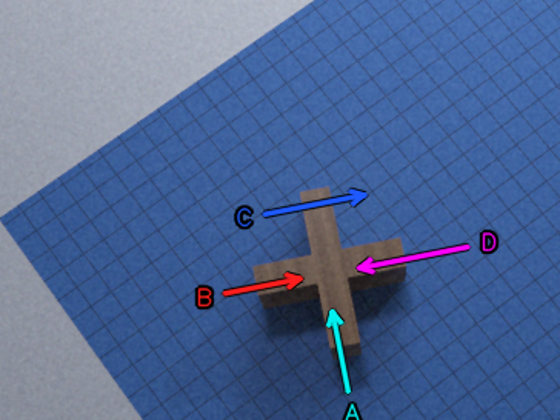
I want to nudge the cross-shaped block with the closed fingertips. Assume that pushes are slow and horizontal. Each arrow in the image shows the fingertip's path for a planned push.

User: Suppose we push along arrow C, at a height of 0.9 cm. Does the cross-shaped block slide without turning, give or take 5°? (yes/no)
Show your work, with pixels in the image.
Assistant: The push goes from (264, 214) to (364, 195).
In the image, it goes mostly right.
The center of mass is at (330, 274).
The push's line passes above the center of mass.
Pushing right, above the center of mass, turns it clockwise.
Answer: no
